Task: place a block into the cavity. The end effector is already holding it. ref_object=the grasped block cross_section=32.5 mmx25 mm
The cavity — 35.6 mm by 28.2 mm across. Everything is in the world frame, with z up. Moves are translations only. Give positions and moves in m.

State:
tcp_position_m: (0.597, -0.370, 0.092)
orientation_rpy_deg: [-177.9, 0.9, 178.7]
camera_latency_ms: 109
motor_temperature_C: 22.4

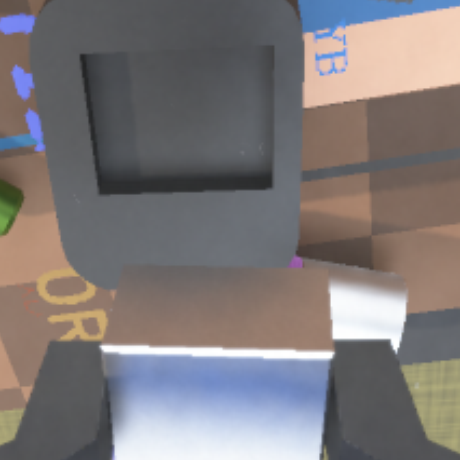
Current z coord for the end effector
0.092
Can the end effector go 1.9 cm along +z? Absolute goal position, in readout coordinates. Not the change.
(0.597, -0.370, 0.111)
